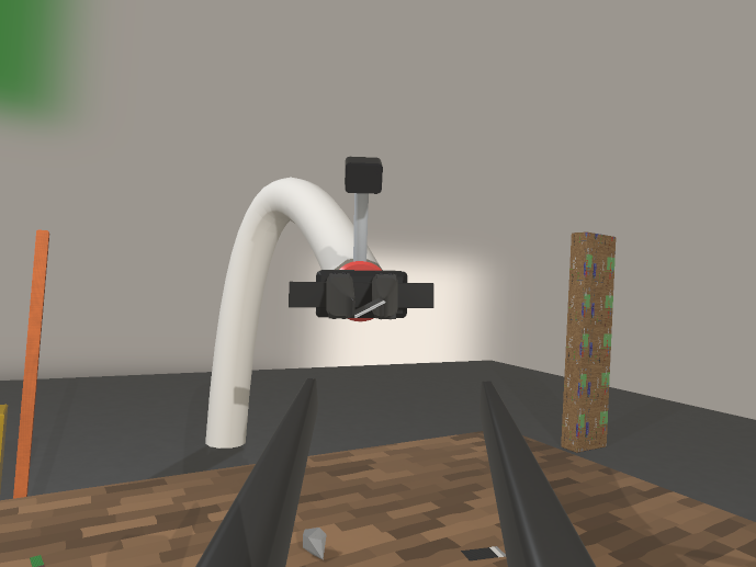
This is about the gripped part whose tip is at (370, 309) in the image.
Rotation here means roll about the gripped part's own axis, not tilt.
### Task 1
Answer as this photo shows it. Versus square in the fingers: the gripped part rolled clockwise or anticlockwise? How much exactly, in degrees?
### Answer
28 degrees anticlockwise
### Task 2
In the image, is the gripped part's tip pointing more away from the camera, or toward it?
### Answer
Toward
